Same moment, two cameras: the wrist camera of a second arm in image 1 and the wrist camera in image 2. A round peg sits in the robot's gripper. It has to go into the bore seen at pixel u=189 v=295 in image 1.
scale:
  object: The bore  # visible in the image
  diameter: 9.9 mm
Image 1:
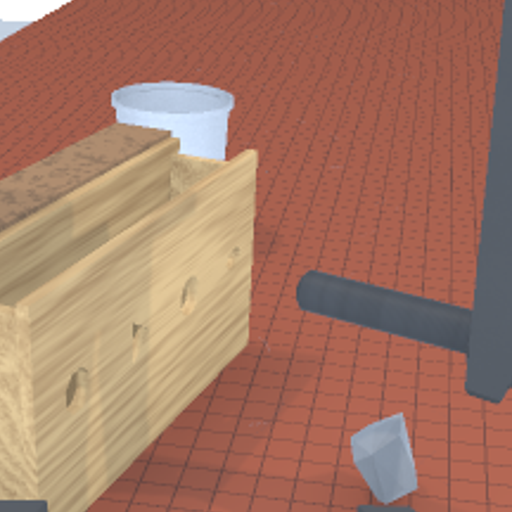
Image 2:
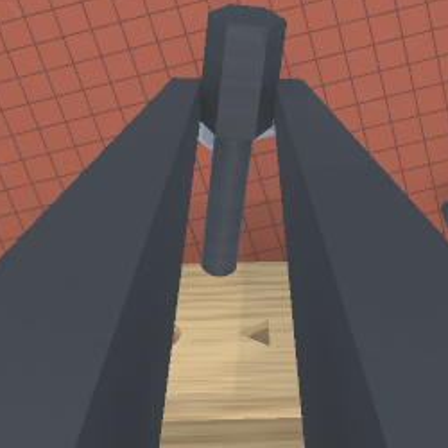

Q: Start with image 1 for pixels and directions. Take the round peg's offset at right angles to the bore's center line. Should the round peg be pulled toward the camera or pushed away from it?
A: pushed
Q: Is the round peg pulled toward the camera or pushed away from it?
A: pulled
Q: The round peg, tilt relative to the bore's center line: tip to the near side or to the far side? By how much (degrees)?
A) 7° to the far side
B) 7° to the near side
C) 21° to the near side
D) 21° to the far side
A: A
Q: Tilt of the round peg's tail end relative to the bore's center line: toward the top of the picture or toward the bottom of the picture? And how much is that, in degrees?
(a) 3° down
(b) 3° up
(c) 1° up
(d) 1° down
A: a
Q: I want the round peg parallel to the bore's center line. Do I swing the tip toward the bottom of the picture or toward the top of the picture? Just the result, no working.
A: Down
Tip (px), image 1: (303, 288)
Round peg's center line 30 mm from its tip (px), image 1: (434, 322)
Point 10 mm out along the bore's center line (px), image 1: (227, 303)
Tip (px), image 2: (218, 268)
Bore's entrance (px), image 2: (163, 334)
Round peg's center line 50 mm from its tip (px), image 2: (240, 82)
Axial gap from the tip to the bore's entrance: 34.5 mm
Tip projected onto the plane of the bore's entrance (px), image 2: (223, 378)
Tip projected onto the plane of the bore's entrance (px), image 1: (157, 259)
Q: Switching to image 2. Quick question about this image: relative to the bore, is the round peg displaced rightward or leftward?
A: It's displaced rightward.
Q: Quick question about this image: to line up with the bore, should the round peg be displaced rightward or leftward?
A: It should be displaced leftward.
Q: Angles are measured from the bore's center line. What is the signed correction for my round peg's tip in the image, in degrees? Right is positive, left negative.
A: 8°
